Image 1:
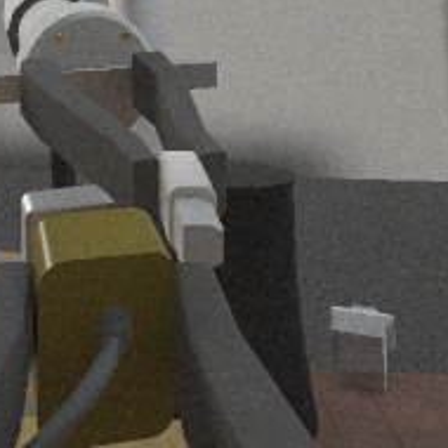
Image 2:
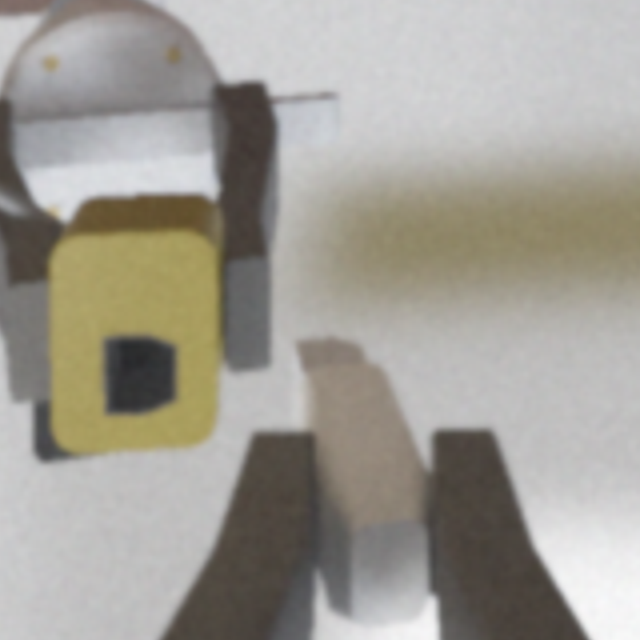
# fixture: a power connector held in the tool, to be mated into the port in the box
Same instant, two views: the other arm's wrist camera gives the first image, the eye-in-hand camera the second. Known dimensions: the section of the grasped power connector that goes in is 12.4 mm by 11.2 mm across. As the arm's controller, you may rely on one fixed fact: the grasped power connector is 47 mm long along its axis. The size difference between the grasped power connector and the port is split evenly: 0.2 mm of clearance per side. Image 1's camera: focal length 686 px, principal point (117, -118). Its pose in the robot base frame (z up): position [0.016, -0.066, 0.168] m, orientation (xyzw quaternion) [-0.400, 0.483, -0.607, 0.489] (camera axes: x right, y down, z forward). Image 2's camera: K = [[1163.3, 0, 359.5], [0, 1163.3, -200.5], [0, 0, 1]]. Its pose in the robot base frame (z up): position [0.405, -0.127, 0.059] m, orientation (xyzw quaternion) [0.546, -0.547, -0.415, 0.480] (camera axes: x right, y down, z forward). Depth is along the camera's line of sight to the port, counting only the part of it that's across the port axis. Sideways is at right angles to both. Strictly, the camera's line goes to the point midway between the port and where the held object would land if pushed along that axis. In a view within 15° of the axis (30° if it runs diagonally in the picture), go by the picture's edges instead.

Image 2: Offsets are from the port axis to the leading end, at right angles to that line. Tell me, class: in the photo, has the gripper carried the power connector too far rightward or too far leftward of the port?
It has carried it too far rightward.
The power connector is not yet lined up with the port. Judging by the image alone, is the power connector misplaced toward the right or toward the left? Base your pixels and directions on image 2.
Toward the right
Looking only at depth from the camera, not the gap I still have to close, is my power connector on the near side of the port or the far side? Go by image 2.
It's on the near side.
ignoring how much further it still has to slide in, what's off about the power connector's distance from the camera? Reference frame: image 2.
it's too close
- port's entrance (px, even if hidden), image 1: (97, 268)
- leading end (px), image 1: (203, 247)
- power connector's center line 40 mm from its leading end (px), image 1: (177, 181)
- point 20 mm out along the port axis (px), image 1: (84, 225)
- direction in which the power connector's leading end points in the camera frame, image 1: [0.08, 0.01, -1.00]
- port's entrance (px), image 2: (140, 374)
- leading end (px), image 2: (327, 374)
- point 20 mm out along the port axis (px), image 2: (125, 439)
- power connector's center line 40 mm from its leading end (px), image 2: (377, 534)
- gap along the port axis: 18.2 mm
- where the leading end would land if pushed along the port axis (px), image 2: (323, 322)
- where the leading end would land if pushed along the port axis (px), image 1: (227, 287)
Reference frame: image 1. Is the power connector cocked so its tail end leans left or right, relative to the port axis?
right
